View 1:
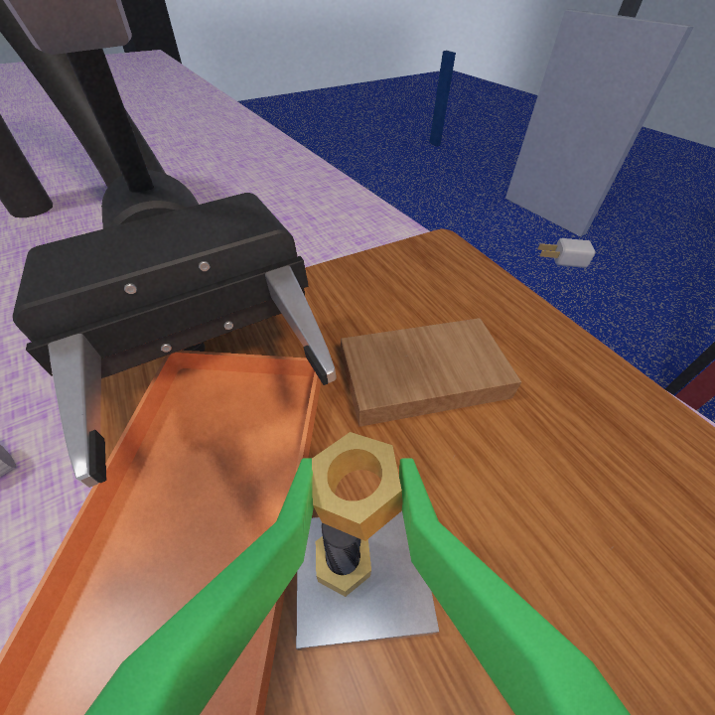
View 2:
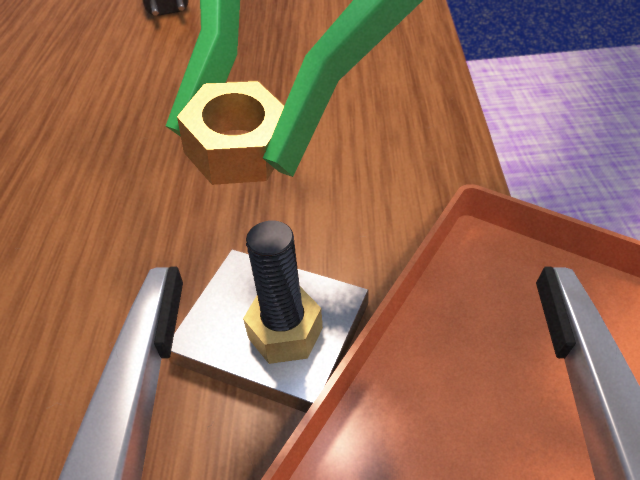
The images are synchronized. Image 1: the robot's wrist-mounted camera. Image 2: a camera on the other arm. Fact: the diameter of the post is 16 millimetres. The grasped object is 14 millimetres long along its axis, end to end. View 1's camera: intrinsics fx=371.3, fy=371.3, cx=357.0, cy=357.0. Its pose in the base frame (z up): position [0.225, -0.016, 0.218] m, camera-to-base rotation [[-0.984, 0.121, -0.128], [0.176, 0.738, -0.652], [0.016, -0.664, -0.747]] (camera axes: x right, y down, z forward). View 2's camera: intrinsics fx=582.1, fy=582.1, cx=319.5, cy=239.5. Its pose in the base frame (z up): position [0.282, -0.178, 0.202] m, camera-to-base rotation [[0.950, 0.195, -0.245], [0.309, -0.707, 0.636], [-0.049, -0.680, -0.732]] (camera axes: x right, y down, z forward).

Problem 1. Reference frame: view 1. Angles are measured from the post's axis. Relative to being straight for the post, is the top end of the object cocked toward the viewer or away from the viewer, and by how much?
Away from the viewer, 3.2°

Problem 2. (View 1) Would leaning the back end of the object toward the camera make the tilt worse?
No

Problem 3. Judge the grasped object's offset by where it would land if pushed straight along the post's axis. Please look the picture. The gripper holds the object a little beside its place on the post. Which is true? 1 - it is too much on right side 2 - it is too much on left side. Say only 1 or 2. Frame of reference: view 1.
1

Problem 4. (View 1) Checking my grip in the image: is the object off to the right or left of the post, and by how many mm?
Right, 6.6 mm

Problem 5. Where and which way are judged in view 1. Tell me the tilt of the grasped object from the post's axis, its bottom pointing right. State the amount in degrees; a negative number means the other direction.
8.3

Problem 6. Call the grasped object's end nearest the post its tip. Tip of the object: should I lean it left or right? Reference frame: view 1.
Left.
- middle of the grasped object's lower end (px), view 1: (360, 493)
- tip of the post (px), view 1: (341, 526)
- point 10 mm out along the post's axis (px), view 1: (340, 517)
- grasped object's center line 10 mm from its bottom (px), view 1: (356, 479)
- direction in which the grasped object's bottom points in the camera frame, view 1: [0.13, 0.70, 0.70]
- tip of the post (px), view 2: (269, 236)
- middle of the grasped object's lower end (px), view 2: (236, 150)
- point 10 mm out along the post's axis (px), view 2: (265, 214)
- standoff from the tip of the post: 33.0 mm
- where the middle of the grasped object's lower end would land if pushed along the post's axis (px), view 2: (252, 230)
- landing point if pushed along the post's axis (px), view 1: (358, 526)
